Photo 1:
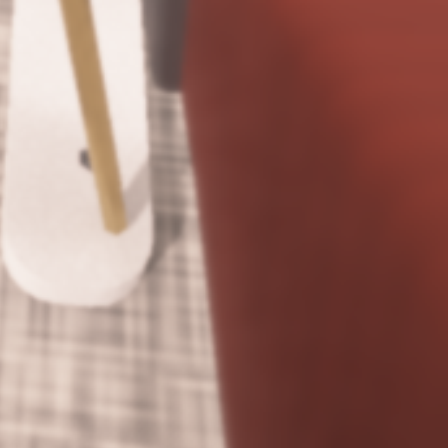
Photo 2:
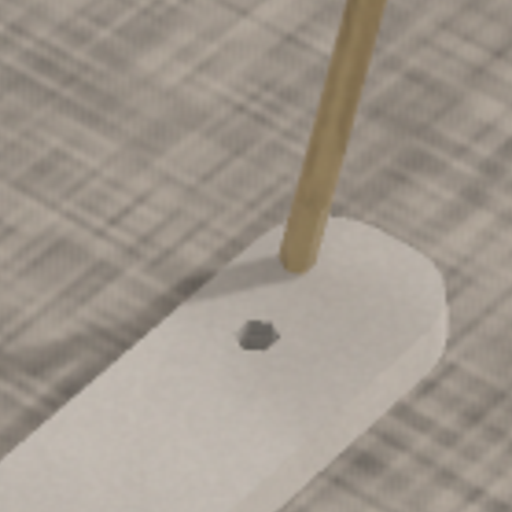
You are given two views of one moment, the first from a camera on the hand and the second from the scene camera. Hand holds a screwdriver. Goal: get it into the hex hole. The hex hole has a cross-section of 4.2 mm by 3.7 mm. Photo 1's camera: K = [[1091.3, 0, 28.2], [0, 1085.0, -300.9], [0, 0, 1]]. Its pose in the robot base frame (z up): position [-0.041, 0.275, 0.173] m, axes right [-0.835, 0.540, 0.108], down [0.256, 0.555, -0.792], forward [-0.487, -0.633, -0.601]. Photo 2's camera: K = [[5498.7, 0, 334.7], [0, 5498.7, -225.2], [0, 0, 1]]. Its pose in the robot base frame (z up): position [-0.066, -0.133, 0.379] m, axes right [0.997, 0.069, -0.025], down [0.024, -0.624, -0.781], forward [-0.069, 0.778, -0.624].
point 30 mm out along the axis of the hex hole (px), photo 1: [127, 29]
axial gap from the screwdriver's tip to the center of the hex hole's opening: 0.5 mm
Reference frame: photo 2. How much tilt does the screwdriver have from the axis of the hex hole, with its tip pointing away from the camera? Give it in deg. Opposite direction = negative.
10
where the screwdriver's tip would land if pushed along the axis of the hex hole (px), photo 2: [296, 265]
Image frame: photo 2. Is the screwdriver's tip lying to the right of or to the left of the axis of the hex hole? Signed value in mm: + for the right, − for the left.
3.9
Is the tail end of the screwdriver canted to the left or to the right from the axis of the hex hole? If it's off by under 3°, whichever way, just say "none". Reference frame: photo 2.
right
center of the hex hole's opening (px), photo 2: [256, 335]
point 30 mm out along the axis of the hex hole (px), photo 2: [245, 86]
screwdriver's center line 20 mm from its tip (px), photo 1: [100, 140]
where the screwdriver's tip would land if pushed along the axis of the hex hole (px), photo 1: [115, 225]
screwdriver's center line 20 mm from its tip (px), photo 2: [332, 126]
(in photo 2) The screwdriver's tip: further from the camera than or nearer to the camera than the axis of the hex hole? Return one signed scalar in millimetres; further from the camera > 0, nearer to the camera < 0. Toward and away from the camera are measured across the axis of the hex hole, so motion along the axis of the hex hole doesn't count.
8.9
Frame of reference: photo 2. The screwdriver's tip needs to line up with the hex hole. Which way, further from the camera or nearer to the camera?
nearer
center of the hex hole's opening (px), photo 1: [92, 158]
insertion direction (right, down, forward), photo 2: [0.02, 0.78, 0.62]
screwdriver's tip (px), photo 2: [296, 261]
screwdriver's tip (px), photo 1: [115, 223]
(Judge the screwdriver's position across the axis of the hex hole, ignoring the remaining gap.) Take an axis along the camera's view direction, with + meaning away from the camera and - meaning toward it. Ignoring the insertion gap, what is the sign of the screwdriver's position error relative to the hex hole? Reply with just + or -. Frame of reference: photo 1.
-
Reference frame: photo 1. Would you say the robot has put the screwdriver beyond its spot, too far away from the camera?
No
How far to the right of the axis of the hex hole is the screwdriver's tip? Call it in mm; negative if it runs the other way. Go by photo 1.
5.4
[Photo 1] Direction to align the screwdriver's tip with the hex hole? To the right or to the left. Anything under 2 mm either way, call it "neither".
left
